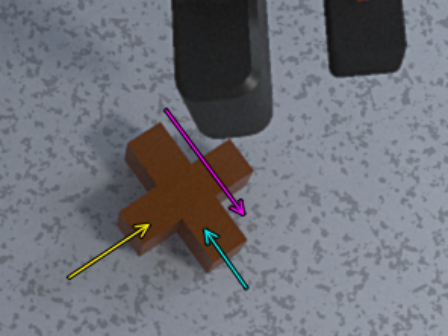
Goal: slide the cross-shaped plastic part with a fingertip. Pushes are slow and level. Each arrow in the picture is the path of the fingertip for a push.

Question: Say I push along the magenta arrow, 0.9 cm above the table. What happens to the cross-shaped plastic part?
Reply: It slides, and turns clockwise by about 40° (seen from above).
